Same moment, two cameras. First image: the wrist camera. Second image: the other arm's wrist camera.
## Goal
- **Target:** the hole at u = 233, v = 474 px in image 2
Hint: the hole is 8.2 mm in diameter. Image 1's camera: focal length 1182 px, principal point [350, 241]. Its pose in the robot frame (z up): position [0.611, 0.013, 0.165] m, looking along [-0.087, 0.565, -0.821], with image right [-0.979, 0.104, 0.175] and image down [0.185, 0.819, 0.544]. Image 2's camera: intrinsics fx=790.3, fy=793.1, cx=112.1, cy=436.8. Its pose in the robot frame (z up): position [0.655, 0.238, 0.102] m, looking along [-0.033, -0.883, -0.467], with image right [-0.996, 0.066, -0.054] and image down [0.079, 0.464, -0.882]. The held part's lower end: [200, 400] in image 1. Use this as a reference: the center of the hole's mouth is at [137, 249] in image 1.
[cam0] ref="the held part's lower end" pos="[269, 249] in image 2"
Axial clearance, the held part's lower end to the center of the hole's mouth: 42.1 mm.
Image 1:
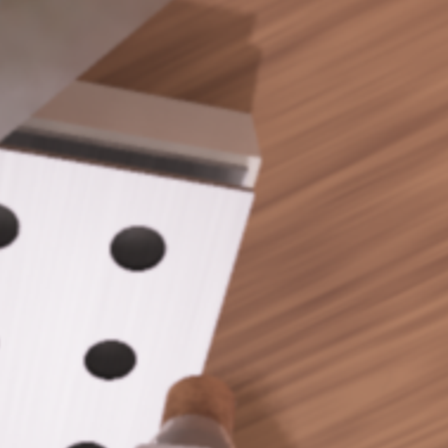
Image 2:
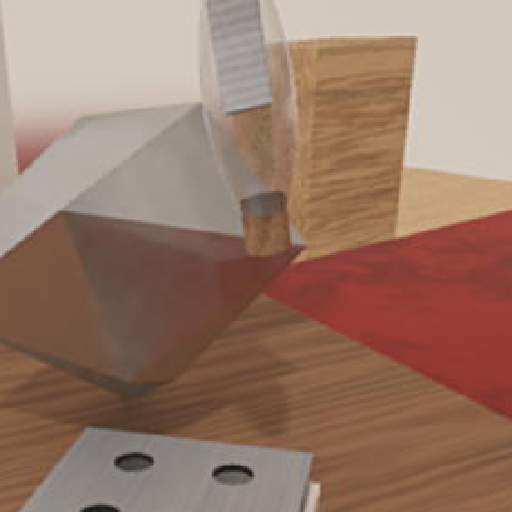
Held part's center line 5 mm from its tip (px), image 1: [195, 430]
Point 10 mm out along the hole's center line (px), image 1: [140, 289]
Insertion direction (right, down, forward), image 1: [-0.18, -0.54, 0.82]
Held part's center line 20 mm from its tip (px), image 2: [253, 132]
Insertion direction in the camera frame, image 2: [0.05, 0.88, 0.47]
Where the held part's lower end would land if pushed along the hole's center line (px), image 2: [261, 456]
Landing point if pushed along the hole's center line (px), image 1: [179, 204]
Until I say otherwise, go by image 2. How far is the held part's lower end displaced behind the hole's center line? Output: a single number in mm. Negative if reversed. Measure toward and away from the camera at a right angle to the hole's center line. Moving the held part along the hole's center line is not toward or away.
7.6
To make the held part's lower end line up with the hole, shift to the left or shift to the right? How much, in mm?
Left, 5.5 mm
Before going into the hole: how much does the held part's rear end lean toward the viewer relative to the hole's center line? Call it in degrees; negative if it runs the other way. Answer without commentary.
-0.4
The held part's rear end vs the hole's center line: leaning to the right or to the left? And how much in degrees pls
Left, 9.9 degrees
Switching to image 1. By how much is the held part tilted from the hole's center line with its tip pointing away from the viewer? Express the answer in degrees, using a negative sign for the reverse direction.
1.4
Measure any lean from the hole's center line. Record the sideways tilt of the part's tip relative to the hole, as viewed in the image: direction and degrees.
Right, 9.8°
